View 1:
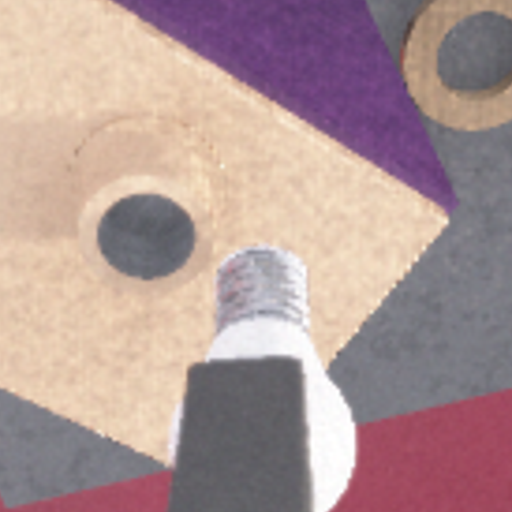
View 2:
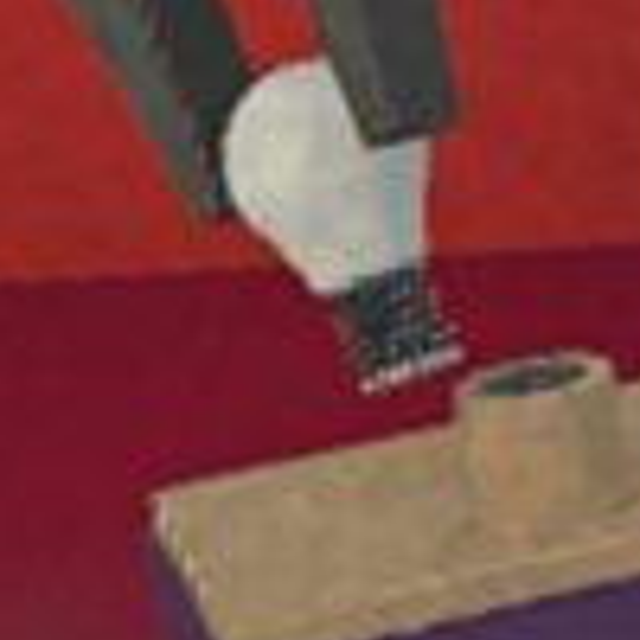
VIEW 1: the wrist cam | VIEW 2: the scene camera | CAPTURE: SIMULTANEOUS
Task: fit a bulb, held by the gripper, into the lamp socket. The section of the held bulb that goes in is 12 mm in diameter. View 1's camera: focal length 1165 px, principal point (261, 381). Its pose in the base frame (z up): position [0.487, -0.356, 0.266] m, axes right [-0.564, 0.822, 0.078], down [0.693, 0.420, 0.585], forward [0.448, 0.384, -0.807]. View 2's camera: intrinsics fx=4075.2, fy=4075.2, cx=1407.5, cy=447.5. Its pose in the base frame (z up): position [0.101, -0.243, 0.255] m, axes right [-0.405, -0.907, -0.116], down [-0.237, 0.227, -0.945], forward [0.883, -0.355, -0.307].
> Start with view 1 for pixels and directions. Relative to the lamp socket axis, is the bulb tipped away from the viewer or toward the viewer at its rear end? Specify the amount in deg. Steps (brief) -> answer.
If it were straight, the bulb would be seen about 31° from end-on
It's seen about 51° from end-on
Its rear end leans 51 - 31 = 20° away from the viewer, so its leading end points toward the viewer
Answer: away, 20°

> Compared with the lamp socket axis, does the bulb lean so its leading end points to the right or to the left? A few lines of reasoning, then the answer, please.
Leading end at (262, 273)
10 mm back along its center line: (262, 336)
If it were straight, that would be at (268, 315)
The difference has a component of 7.1 px to the left
At about 8.21 px/mm, that's 7.1 / 8.21 = 0.9 mm
Its rear end leans asin(0.9 / 10) = 5° that way, so its leading end points to the right
Answer: right

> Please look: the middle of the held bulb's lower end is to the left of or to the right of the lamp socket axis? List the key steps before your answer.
Leading end at (262, 273), lamp socket at (146, 237)
Gap along the axis ≈ 5.1 mm
Pushed straight in, it lands at (258, 253)
Its miss has a component of 110.8 px to the right
Scale that way ≈ 7.7 px/mm
Offset = 110.8 / 7.7 = 14.4 mm
Answer: right

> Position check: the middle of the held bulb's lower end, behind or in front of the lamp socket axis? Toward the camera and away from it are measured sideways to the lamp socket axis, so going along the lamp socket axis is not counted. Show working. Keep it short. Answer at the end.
View 1: leading end at (262, 273), lamp socket at (146, 237)
View 2: leading end at (413, 374), lamp socket at (532, 380)
Let g be the gap along the axis, d the offset away from view 1's camera, and s the offset to the right in view 1
s ≈ 14.4 mm
In view 1 it looks 4.3 mm out along the axis: 0.48 g + 0.87 d - 0.09 s = 4.3
In view 2 it looks 2.9 mm out along the axis: 0.97 g + 0.18 d - 0.19 s = 2.9
Solving: g = 5.1 mm, d = 3.6 mm
Answer: behind
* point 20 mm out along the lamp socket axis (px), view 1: (146, 321)
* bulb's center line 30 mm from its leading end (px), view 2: (311, 119)
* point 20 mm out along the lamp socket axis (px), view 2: (499, 209)
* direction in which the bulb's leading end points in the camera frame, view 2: [0.36, 0.93, 0.05]
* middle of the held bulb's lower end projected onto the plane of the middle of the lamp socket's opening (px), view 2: (421, 418)

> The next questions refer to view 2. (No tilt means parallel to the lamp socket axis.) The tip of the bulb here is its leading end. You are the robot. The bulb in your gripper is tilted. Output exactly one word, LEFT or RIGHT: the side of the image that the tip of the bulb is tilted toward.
RIGHT

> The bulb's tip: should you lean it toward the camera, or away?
away

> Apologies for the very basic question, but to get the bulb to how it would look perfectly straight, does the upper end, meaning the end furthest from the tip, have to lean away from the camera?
No
